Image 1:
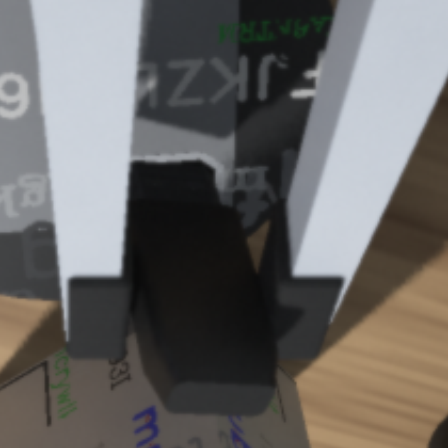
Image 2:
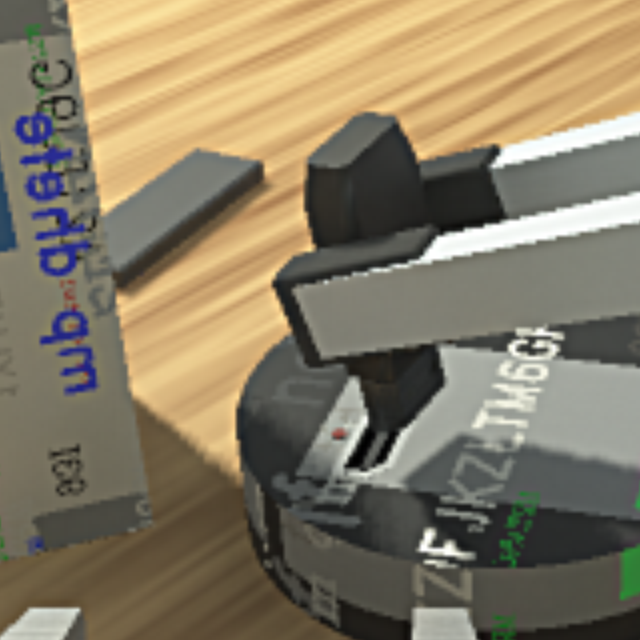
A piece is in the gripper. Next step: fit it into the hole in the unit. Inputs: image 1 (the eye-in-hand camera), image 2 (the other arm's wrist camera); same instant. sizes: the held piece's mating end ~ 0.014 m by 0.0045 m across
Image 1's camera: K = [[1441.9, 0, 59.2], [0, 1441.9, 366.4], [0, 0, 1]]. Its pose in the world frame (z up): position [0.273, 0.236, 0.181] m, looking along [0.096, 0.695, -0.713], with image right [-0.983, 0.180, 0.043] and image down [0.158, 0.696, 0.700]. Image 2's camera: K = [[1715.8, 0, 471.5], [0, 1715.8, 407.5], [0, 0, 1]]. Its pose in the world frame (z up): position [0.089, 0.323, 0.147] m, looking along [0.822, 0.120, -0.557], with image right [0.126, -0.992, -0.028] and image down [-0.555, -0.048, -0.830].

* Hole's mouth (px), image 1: (164, 175)
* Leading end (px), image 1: (164, 173)
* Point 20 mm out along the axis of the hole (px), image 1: (179, 267)
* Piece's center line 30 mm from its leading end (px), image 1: (205, 341)
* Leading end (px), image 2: (413, 403)
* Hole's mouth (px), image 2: (377, 440)
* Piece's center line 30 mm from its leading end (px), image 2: (367, 206)
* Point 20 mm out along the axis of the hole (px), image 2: (368, 311)
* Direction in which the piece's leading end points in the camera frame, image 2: [0.17, 0.79, 0.58]
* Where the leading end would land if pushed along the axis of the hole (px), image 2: (415, 442)
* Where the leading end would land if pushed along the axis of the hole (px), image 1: (160, 146)
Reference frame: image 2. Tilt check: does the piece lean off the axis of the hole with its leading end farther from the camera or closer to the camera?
Farther
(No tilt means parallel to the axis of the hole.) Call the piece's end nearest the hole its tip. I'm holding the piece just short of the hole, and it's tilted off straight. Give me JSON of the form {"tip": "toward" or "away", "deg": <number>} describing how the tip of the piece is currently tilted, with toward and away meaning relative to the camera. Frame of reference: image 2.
{"tip": "away", "deg": 2}
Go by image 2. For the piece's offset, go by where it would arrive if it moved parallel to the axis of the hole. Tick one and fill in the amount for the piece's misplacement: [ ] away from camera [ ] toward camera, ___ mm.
Toward camera, 1 mm
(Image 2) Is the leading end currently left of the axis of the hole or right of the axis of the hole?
Right
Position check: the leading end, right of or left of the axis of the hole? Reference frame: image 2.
Right
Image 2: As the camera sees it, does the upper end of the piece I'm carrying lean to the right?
No
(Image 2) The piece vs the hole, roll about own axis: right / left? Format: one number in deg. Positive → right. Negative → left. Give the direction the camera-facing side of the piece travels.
-16
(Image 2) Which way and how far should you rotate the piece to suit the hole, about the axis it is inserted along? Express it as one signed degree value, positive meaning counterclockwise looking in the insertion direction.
+16°
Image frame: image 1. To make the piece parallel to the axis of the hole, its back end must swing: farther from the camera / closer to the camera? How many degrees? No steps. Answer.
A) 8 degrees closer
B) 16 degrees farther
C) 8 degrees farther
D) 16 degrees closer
A
